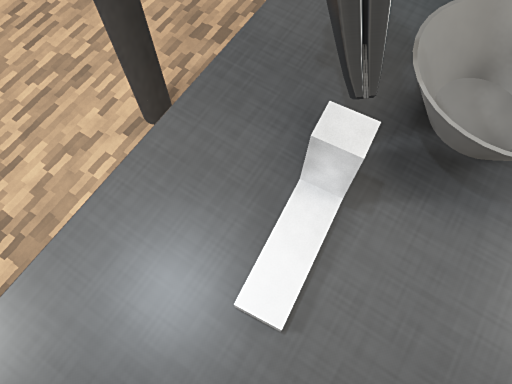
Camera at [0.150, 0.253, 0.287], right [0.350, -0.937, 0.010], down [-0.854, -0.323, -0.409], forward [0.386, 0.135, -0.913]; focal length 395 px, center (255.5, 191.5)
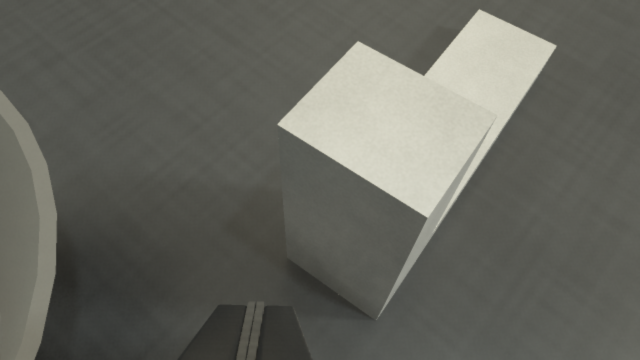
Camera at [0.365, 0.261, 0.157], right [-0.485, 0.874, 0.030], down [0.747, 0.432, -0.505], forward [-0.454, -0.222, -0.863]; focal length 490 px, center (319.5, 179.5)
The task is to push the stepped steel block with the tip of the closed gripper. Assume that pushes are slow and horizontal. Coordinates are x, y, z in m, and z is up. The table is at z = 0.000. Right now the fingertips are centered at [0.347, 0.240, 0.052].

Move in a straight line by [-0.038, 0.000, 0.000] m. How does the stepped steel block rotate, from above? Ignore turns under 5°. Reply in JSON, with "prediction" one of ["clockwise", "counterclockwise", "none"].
{"prediction": "none"}

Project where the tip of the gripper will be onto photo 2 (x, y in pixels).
[338, 190]

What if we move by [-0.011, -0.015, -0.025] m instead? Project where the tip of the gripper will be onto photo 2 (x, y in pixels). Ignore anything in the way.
[238, 287]

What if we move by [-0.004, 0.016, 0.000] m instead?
[330, 349]

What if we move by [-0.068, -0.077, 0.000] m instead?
[164, 7]

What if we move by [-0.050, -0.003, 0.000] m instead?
[351, 148]

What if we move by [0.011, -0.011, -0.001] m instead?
[182, 349]

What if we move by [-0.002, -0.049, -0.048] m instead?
[141, 282]

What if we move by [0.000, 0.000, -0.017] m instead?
[262, 344]
